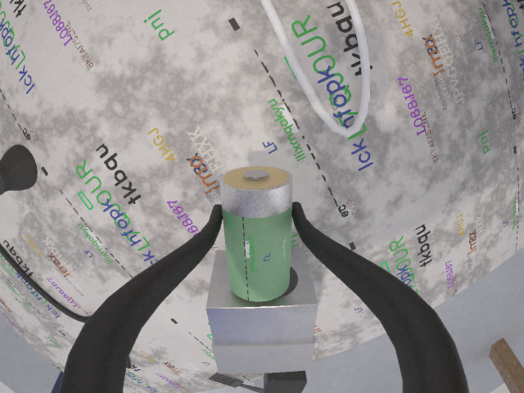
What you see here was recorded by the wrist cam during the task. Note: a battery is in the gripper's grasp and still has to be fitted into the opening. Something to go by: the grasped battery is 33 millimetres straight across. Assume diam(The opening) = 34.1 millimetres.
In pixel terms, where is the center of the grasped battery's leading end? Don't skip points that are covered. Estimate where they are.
[259, 281]

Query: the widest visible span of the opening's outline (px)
60 px

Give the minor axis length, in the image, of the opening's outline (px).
40 px

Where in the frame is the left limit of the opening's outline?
[237, 278]

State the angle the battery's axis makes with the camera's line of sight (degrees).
49 deg

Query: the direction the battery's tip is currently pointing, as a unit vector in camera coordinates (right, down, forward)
[0.02, 0.92, 0.40]

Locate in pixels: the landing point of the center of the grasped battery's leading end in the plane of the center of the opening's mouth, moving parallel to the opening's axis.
[259, 282]

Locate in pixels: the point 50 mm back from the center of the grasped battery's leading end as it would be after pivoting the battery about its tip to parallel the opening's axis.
[256, 199]

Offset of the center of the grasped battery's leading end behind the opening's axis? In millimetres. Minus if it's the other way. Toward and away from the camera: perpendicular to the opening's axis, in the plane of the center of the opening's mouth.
-3.4

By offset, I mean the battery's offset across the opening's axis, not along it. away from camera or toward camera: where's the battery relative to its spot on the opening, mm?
toward camera, 3.4 mm

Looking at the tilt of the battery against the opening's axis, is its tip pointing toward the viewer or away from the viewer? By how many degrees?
Toward, 2 deg

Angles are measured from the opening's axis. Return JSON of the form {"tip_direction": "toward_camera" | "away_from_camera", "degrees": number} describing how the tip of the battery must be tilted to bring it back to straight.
{"tip_direction": "away_from_camera", "degrees": 2}
